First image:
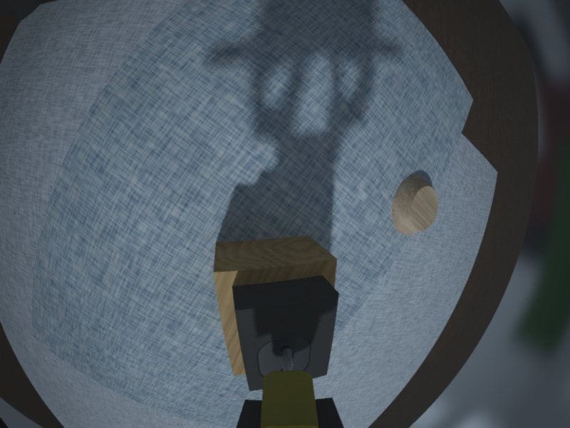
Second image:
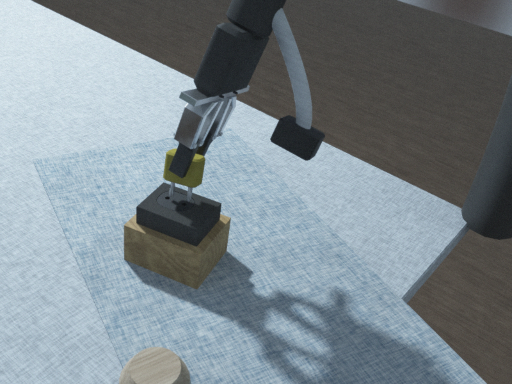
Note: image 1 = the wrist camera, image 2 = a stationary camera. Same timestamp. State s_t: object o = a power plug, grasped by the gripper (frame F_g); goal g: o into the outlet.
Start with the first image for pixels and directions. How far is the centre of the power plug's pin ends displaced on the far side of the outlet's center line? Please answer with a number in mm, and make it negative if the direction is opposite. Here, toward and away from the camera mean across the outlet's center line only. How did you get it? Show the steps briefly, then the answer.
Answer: The first image: tip at (287, 361), outlet at (284, 359)
The second image: tip at (179, 198), outlet at (175, 201)
Let g be the gap along the axis, d the offset away from the first image's camera, and s the offset to the right in the first image
s ≈ 1.1 mm
In the first image it looks 1.2 mm out along the axis: 0.78 g + 0.62 d = 1.2
In the second image it looks 3.9 mm across the axis (right is positive): -0.96 d - 0.27 s = 3.9
Solving: g = 5.0 mm, d = -4.4 mm
=> -4.4
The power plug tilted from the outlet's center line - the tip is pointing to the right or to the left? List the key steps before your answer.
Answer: Tip at (287, 361)
30 mm back along its center line: (289, 410)
If it were straight, that would be at (307, 407)
The difference has a component of 18.1 px to the left
At about 2.33 px/mm, that's 18.1 / 2.33 = 7.8 mm
Its rear end leans asin(7.8 / 30) = 15° that way, so its tip points to the right
=> right
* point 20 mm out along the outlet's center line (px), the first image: (295, 387)
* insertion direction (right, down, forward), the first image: [-0.29, -0.18, 0.94]
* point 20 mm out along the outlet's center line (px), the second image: (176, 184)
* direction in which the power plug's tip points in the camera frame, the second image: [-0.18, 0.93, 0.33]
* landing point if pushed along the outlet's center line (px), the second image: (179, 202)
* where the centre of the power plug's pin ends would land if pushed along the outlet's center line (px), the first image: (285, 354)
